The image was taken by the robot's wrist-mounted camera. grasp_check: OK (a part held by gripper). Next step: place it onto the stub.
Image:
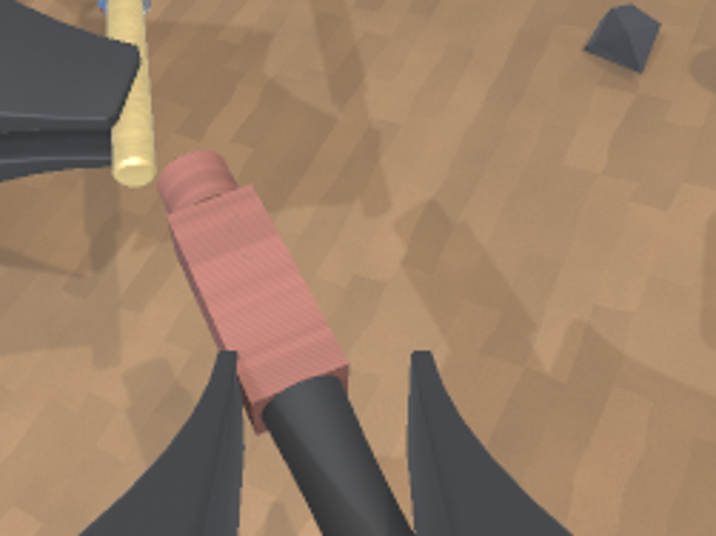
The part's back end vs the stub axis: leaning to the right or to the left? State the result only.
right
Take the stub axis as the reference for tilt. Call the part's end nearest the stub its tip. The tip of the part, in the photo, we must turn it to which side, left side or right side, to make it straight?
right
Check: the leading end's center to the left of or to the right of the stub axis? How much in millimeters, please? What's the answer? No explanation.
right, 8.8 mm
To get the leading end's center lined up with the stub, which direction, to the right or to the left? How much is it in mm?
left, 8.8 mm
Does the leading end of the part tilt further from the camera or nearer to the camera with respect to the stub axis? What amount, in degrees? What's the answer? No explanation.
further, 2°
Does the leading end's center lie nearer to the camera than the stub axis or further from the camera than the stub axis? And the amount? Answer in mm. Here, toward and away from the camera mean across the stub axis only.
nearer, 1.3 mm
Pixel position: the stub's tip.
(135, 175)
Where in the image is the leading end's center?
(191, 176)
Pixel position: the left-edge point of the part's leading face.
(156, 186)
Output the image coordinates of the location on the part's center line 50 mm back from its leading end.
(328, 455)
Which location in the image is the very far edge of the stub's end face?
(136, 186)
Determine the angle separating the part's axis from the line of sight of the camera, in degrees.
51°
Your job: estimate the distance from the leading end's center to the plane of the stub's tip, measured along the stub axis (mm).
2.1 mm
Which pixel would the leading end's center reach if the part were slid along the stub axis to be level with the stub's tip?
(190, 165)
